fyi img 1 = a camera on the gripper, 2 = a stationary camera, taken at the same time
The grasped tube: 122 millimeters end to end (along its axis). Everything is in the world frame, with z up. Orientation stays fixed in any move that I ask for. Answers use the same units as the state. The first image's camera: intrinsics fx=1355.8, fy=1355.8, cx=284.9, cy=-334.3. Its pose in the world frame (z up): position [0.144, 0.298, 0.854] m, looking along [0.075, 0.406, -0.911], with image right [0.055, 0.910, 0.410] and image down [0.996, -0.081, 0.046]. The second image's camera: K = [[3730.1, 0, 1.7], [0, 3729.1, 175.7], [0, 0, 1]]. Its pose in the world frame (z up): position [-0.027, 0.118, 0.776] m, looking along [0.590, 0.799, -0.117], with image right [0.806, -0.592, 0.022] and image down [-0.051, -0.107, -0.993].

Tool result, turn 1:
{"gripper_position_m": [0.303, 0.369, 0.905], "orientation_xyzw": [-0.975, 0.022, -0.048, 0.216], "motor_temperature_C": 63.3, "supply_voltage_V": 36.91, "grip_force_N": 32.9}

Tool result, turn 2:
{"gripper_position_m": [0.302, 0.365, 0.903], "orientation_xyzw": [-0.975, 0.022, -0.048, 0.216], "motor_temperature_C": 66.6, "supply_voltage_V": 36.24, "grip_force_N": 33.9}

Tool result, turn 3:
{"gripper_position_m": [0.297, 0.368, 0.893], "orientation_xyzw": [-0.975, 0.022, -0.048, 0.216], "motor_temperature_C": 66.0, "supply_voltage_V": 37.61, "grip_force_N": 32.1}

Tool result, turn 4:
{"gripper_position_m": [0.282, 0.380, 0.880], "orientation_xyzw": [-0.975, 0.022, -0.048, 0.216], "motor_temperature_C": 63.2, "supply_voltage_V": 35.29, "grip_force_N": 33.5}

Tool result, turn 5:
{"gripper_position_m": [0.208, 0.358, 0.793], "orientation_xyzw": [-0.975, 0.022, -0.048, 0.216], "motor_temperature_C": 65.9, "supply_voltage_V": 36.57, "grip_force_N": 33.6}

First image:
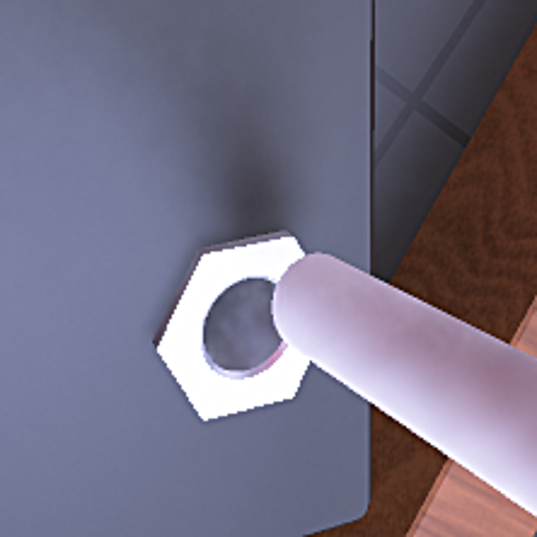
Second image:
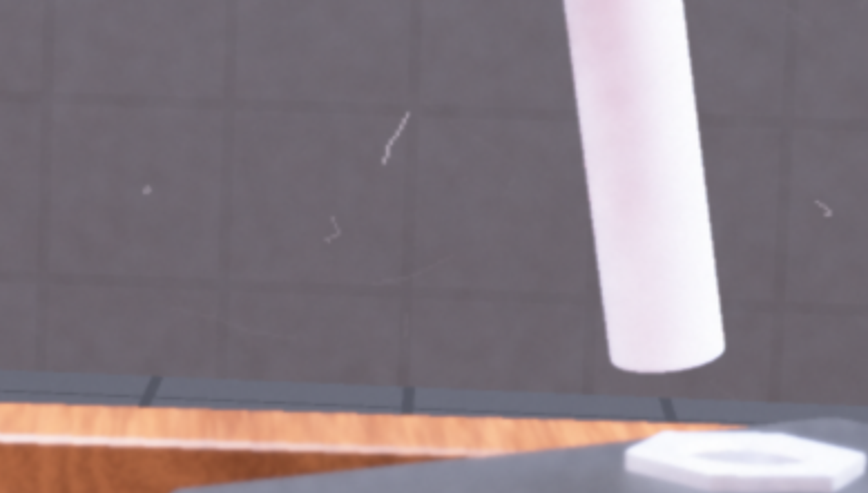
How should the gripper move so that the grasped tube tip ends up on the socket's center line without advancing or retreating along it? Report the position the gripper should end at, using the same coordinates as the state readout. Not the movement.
[0.214, 0.354, 0.793]
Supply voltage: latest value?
36.57 V
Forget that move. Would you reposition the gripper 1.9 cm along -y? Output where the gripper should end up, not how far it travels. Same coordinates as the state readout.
[0.208, 0.339, 0.793]
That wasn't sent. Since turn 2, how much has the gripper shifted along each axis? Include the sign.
[-0.094, -0.007, -0.110]
